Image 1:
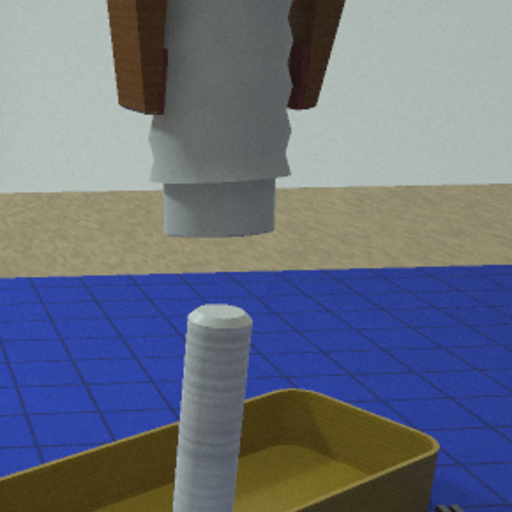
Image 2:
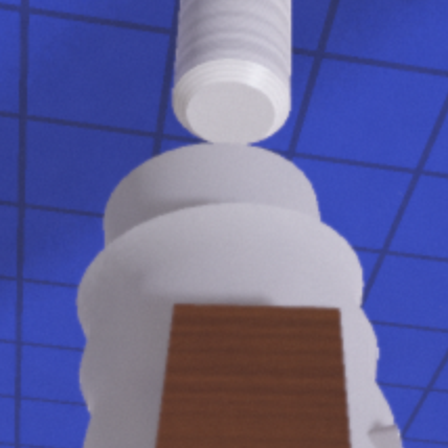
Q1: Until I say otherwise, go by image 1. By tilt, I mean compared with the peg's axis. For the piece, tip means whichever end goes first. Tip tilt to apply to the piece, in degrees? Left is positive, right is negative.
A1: +5°

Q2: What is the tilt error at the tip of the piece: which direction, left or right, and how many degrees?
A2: Right, 5°

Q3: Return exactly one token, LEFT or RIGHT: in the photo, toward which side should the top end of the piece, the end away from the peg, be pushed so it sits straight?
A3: RIGHT

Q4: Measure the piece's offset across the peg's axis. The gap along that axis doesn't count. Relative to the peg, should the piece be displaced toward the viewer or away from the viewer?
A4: Away from the viewer

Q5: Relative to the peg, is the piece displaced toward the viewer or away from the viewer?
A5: Toward the viewer

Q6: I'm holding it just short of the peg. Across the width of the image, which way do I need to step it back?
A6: To the right.

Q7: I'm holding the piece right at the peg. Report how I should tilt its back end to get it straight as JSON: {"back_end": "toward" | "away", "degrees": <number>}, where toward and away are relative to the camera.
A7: {"back_end": "toward", "degrees": 6}

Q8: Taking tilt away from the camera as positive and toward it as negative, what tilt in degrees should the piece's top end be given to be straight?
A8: -6°
